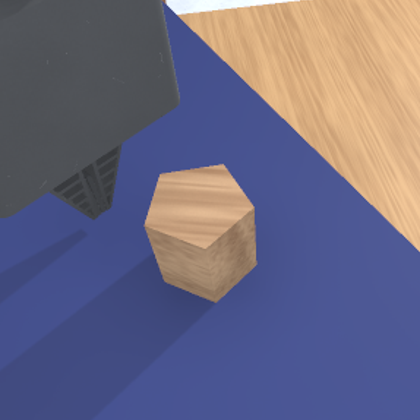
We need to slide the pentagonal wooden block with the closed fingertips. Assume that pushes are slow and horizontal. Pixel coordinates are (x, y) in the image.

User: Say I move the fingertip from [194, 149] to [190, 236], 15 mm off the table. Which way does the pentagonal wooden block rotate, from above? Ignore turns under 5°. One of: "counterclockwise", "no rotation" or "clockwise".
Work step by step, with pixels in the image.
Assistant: In the image, it goes mostly down.
The center of mass is at [203, 234]. Projected to the push's height, it's at [205, 243].
The push's line passes left of the center of mass.
Pushing down, left of the center of mass, turns it counterclockwise.
Answer: counterclockwise
